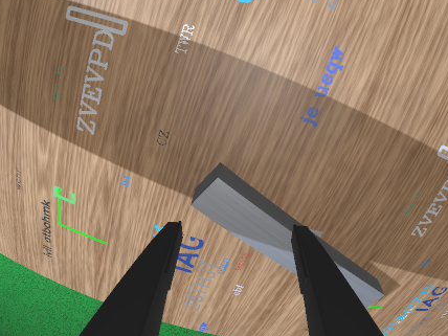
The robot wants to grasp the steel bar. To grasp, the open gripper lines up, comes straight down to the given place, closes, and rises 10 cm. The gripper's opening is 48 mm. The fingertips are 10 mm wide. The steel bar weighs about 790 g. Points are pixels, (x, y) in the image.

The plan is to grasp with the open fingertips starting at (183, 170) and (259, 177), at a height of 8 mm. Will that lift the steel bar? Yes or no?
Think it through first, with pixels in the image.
Way in: clear.
The fingers overlap it by 12 mm from their tips.
They meet a corner or a slope.
That's too steep for friction to hold.
Answer: No
